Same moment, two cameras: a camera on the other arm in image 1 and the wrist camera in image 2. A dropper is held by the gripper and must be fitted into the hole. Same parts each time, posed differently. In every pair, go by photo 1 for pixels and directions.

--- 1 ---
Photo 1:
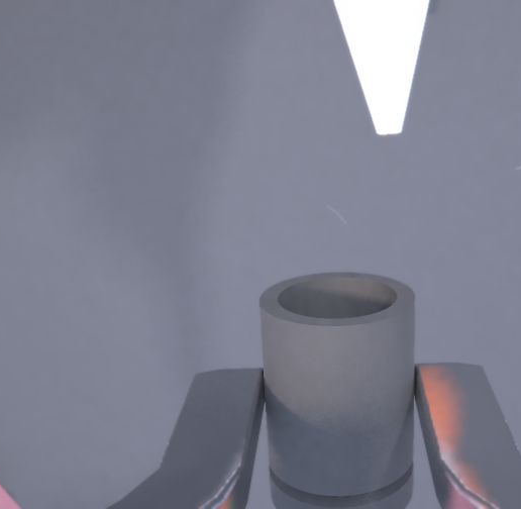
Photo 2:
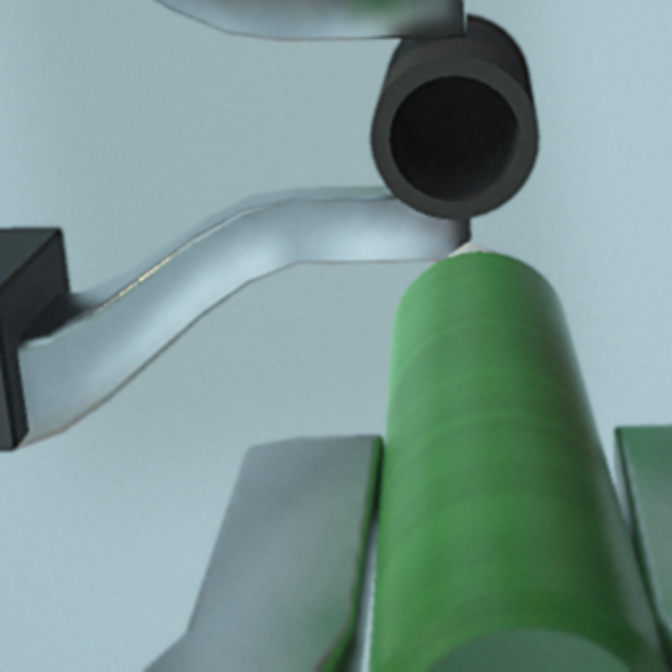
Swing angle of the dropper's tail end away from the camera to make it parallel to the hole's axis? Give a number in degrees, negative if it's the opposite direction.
-2
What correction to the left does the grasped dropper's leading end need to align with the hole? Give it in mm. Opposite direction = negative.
5.4
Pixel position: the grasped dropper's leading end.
(389, 132)
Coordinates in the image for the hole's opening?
(337, 296)

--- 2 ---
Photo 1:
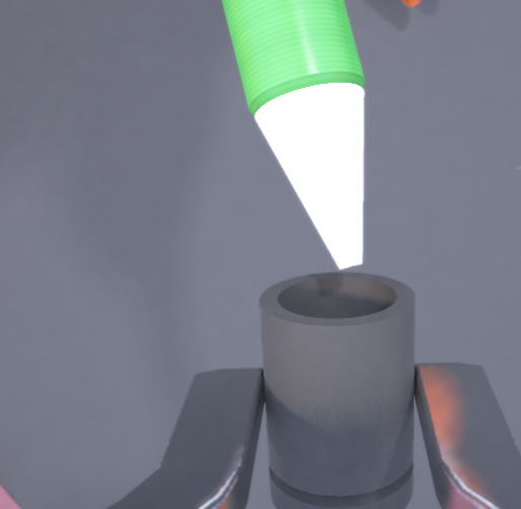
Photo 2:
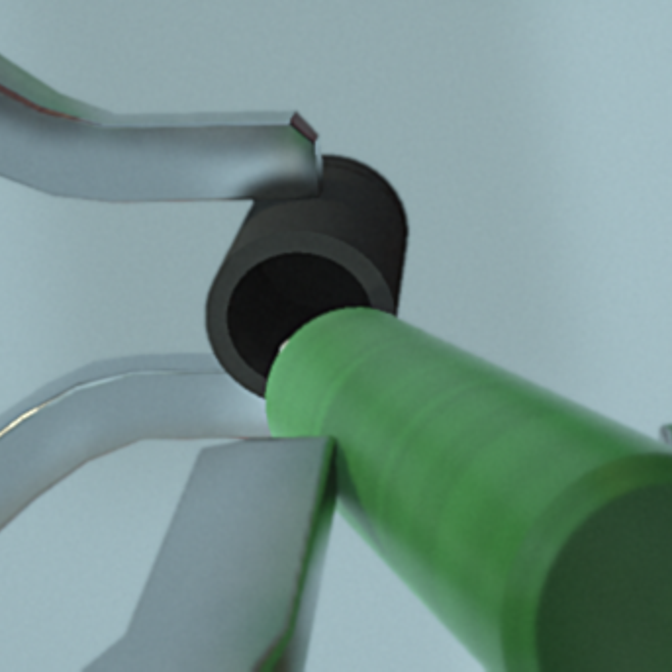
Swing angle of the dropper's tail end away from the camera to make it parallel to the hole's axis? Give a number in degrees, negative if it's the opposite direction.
-22
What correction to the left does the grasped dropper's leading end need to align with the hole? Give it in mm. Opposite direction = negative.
1.5
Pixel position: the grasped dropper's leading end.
(351, 266)
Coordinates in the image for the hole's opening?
(337, 296)

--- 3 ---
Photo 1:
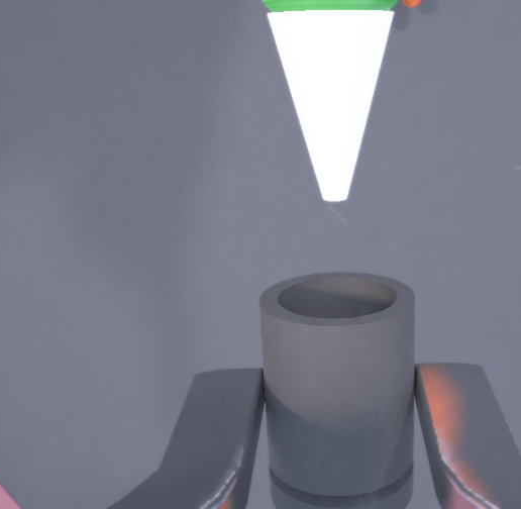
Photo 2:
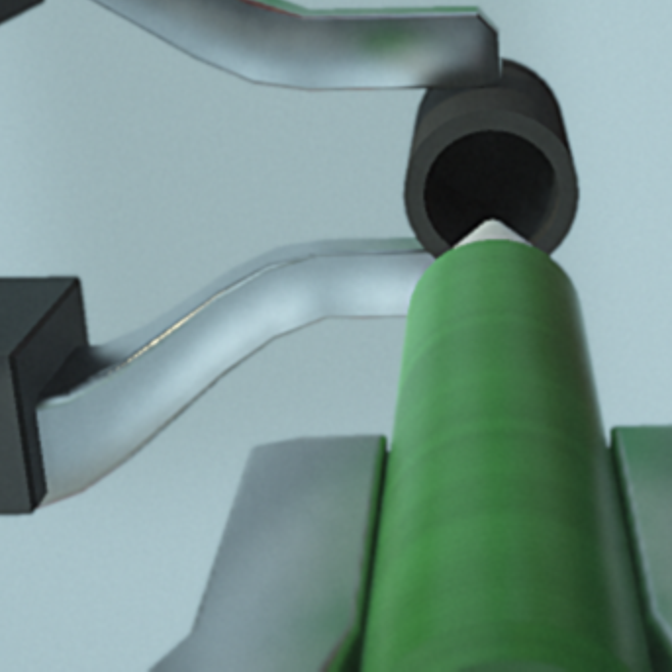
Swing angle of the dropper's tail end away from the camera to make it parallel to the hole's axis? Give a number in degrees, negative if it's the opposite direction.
0
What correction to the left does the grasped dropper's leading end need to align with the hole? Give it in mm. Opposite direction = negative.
0.0
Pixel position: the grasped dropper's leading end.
(335, 198)
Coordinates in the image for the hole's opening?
(337, 296)

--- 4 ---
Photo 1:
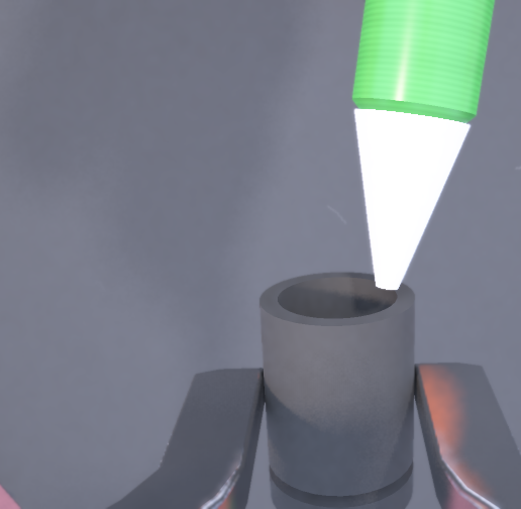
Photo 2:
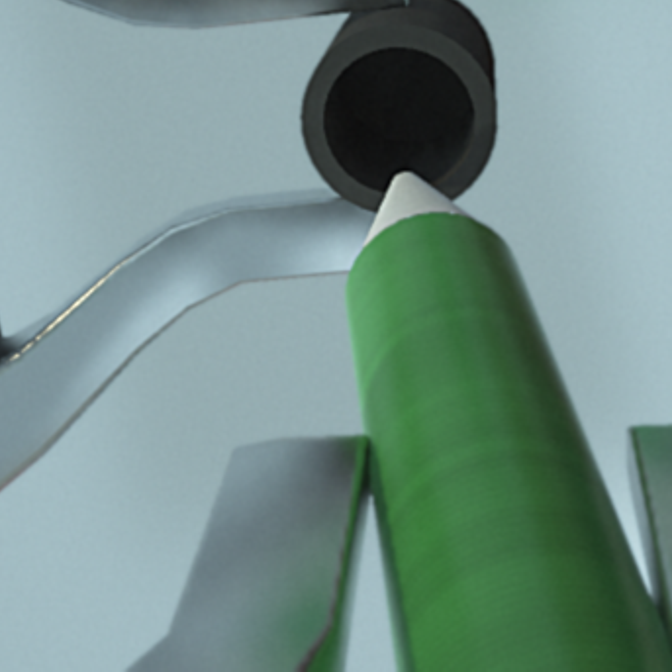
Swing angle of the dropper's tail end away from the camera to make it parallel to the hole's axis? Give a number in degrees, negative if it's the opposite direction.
-9
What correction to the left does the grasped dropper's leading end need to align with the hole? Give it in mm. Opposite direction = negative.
5.1
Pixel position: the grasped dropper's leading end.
(386, 287)
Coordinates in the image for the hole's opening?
(337, 296)

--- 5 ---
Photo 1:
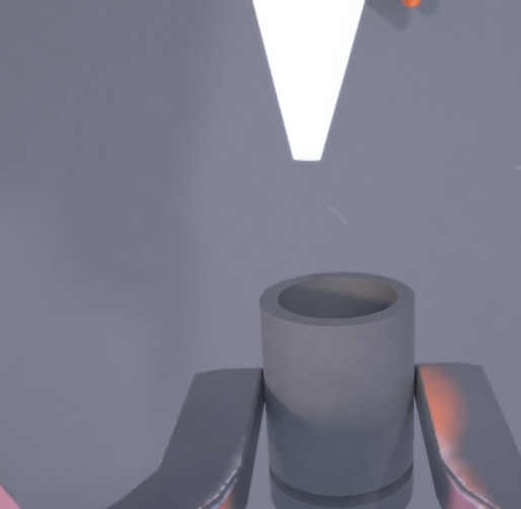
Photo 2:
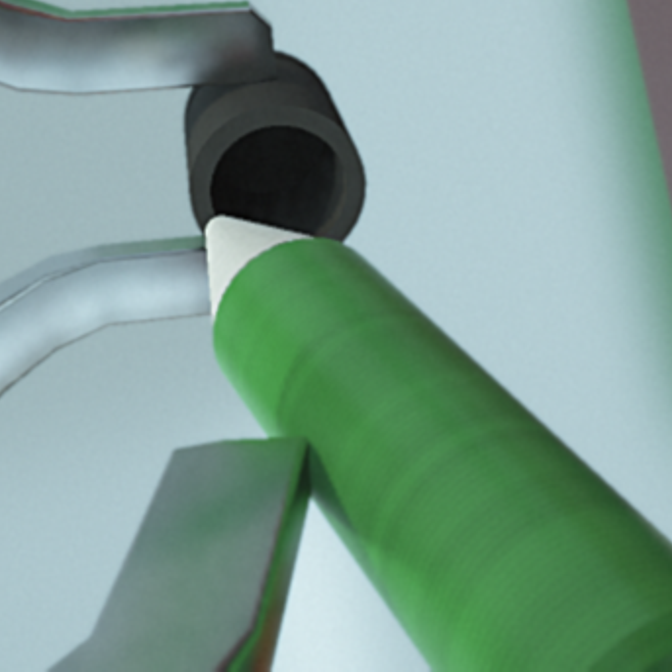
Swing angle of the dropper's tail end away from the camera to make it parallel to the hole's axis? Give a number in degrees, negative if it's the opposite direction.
-14
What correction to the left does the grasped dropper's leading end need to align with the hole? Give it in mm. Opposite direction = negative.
-2.5
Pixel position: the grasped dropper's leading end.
(307, 159)
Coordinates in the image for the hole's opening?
(337, 296)

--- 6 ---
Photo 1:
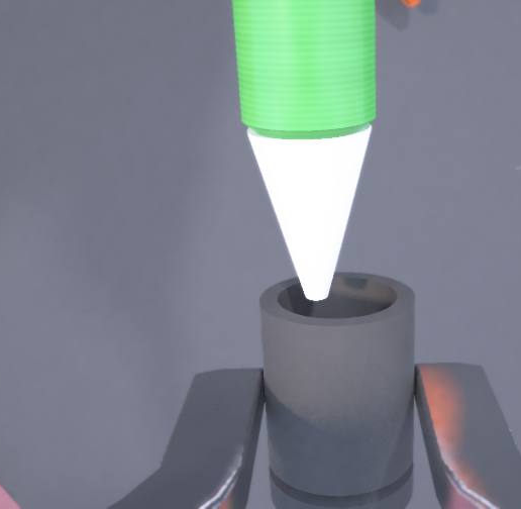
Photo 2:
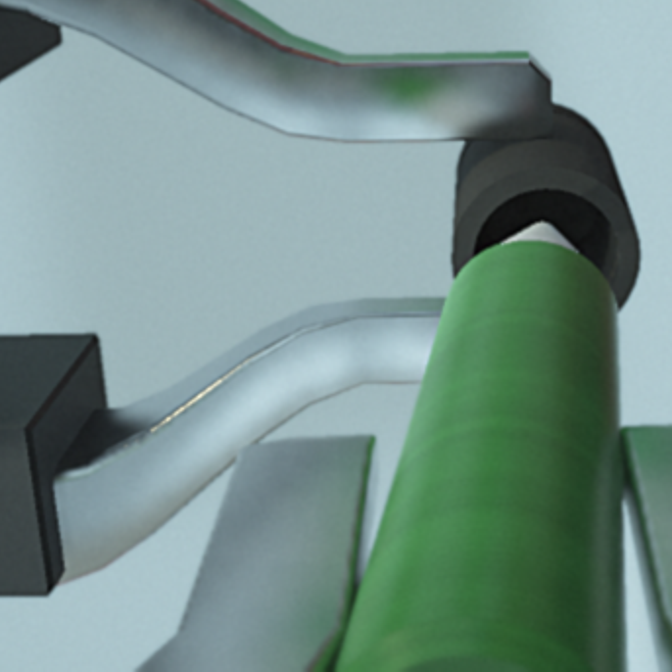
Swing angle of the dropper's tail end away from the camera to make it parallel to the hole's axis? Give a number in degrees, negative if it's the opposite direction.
5
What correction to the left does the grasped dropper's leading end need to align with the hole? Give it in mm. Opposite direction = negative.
-2.1
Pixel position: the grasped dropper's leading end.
(316, 295)
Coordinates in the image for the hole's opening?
(337, 296)
